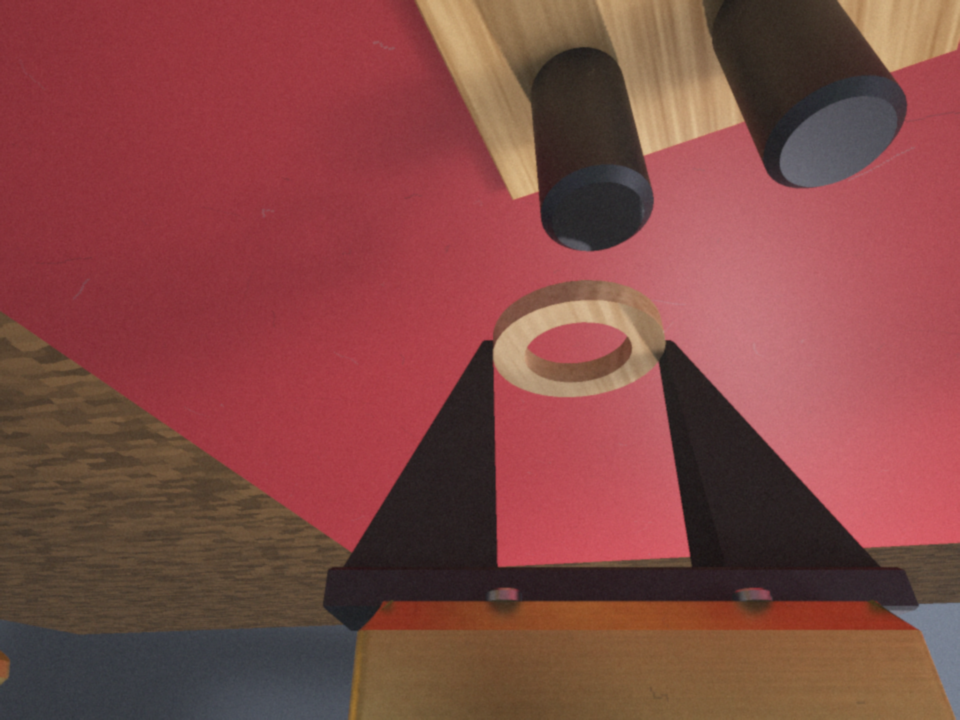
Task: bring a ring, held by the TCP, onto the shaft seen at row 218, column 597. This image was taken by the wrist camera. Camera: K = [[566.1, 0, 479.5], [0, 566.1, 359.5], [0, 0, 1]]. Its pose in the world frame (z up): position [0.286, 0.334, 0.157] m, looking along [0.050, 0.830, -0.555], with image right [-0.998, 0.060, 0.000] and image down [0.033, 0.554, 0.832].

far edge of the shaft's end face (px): [600, 250]
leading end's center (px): [575, 334]
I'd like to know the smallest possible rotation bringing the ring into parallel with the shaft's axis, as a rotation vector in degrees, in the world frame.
[0, 0, 0]
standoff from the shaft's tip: 7.3 mm
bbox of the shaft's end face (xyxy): [552, 181, 644, 251]
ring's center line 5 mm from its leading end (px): [577, 354]
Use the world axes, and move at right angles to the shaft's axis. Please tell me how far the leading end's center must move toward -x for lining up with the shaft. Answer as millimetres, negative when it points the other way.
2.7
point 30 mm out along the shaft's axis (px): [620, 355]
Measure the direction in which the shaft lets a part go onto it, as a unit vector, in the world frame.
[0.00, 0.00, -1.00]
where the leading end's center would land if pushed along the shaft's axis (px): [572, 307]
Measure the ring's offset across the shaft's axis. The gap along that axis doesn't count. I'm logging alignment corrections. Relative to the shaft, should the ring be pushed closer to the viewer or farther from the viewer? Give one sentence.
It should be pushed closer to the viewer.
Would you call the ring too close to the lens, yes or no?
No
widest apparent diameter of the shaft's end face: 94 px
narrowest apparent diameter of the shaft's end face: 67 px
